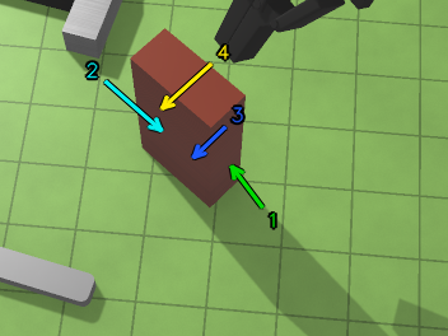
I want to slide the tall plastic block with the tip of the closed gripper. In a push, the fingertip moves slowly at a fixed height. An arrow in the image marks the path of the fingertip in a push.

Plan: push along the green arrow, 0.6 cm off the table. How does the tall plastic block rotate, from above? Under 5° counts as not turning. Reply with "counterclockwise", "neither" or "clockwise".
counterclockwise
